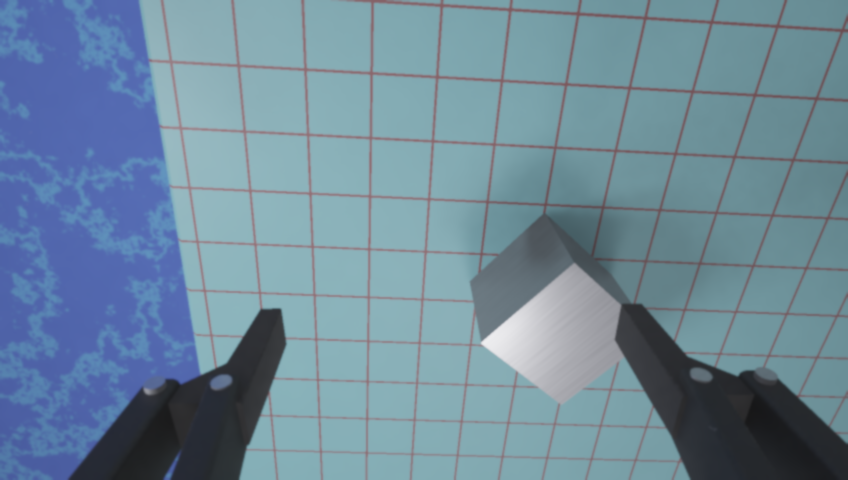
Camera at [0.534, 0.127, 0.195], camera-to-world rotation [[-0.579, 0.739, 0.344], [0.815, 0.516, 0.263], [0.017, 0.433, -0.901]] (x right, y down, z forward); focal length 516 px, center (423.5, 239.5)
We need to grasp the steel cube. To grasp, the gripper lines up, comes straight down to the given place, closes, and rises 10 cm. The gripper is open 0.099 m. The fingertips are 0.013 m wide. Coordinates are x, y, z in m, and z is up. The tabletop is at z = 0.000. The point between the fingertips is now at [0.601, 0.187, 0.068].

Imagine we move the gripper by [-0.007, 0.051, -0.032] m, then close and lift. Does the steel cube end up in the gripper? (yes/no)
yes
